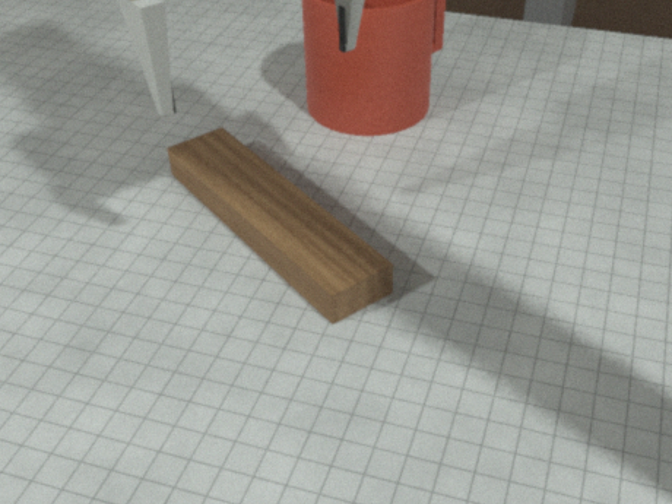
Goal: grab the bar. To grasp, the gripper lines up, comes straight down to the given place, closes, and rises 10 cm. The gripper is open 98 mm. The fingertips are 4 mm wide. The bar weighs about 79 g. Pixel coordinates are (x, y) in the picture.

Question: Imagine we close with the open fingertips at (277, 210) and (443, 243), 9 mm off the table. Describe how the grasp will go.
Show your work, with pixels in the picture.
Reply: Way in: a finger hits the bar at (273, 197).
Answer: A finger hits the bar on the way in.
